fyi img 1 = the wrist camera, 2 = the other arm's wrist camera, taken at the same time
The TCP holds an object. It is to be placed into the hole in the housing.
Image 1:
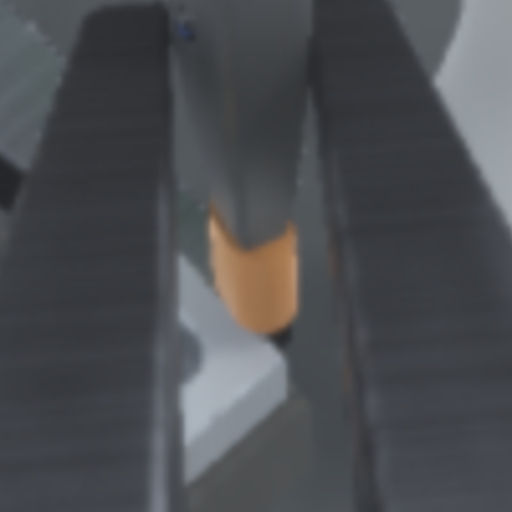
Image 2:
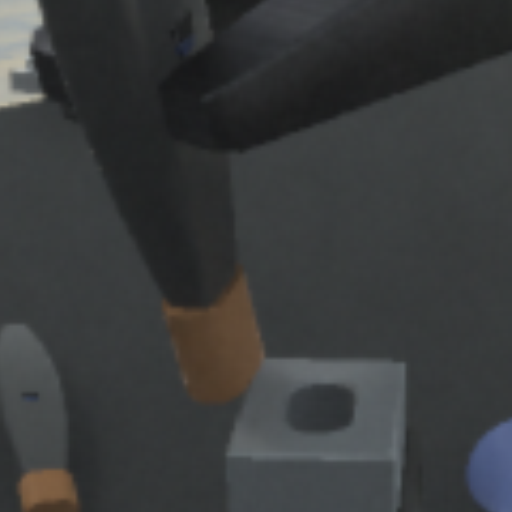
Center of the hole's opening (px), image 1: (155, 341)
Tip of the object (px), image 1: (256, 295)
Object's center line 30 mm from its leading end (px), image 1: (238, 40)
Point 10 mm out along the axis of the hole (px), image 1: (145, 284)
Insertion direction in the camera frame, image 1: [0.01, 0.68, 0.73]
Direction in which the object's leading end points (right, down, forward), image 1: [0.02, 0.82, 0.57]
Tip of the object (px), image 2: (226, 374)
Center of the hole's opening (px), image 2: (320, 403)
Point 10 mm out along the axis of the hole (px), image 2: (317, 303)
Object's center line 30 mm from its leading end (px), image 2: (145, 79)
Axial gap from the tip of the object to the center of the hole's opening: 1.0 mm
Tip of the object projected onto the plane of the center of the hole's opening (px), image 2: (227, 383)
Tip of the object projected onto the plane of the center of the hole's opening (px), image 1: (257, 300)

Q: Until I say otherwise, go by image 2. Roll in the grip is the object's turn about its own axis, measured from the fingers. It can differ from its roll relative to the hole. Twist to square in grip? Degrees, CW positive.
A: +22°

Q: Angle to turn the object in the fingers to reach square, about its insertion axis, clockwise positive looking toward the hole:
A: +22°

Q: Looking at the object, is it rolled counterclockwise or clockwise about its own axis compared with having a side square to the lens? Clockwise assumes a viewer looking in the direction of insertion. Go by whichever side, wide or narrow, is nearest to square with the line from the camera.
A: Clockwise

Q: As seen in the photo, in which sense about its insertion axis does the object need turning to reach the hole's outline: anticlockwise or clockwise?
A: anticlockwise

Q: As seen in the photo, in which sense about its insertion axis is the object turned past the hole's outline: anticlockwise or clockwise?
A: clockwise

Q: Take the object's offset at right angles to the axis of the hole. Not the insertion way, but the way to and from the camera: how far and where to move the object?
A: 4.6 mm closer to the camera

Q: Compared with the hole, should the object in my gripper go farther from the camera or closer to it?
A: It should go closer to the camera.

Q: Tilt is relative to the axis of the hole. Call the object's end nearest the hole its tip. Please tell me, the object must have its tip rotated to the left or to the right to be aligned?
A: To the left.

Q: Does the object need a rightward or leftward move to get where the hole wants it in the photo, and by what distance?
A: Rightward, 8.4 mm

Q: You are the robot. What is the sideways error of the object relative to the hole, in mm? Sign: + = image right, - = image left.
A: -8.4 mm

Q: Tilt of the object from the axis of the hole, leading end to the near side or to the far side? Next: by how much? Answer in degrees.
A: Far side, 8°

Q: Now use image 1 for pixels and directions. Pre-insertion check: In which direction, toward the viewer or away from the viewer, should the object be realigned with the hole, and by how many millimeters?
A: Toward the viewer, 2.3 mm

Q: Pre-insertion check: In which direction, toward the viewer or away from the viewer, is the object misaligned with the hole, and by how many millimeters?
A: Away from the viewer, 2.3 mm
